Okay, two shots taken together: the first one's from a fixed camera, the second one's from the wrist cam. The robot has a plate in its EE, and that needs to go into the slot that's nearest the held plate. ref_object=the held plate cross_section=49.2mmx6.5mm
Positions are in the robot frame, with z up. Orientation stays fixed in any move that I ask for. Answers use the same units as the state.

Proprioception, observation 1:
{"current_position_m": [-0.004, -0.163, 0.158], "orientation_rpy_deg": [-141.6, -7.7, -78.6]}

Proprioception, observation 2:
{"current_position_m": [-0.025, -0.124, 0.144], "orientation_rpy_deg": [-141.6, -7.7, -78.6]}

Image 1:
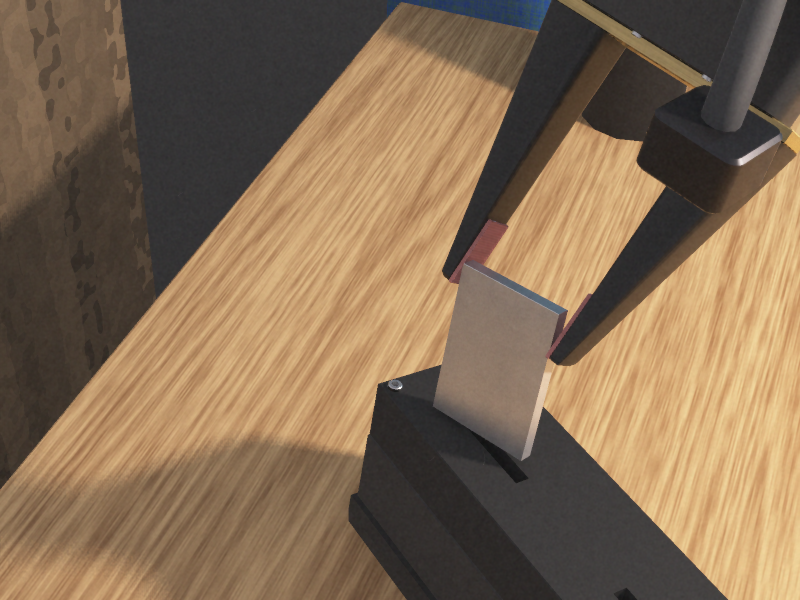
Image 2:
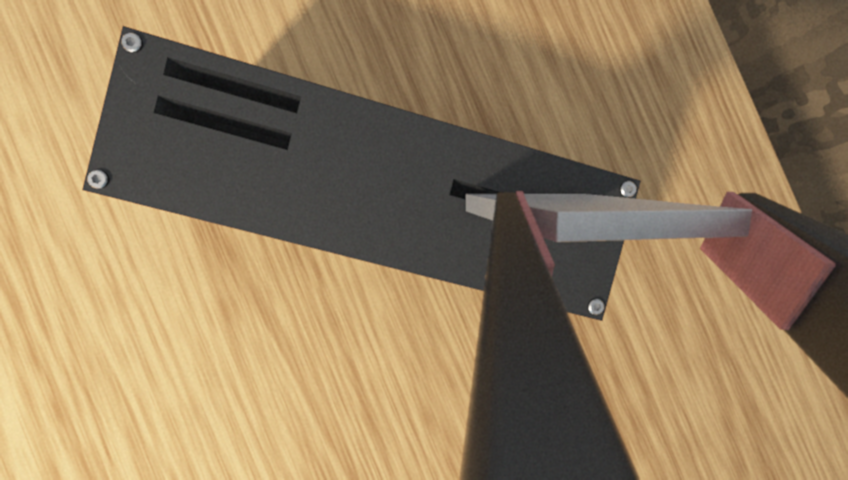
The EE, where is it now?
[-0.025, -0.124, 0.144]
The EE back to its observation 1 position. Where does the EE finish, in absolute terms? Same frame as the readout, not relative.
[-0.004, -0.163, 0.158]
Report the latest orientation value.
[-141.6, -7.7, -78.6]
